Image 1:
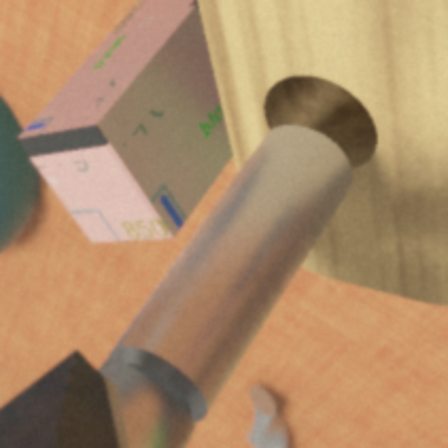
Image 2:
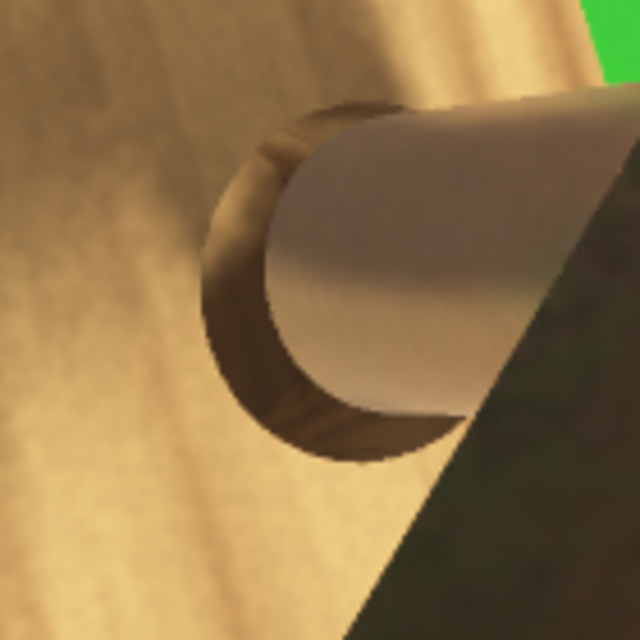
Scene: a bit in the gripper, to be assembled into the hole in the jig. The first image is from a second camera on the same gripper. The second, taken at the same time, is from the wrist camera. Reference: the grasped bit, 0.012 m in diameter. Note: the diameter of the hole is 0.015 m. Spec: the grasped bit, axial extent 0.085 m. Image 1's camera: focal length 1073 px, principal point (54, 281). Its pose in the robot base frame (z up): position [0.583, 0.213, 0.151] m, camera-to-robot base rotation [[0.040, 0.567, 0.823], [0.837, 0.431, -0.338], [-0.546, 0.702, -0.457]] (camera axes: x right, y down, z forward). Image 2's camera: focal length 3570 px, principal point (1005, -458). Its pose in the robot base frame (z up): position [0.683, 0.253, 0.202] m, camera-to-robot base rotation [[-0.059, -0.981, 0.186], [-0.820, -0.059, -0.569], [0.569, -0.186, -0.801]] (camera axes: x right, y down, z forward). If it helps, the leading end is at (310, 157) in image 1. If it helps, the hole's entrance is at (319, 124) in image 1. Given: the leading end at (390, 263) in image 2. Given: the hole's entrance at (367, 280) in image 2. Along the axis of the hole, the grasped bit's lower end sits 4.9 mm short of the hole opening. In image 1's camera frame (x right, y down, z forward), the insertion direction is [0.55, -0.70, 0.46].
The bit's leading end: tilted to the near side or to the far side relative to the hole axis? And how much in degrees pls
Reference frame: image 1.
0°
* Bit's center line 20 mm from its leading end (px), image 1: (232, 273)
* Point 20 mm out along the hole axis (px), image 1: (243, 235)
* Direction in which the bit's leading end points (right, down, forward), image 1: [0.55, -0.70, 0.46]
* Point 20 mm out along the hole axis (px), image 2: (592, 269)
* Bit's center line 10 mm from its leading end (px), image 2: (500, 256)
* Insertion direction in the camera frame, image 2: [-0.57, 0.19, 0.80]
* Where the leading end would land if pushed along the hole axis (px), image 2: (340, 265)
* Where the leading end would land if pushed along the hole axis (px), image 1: (327, 132)
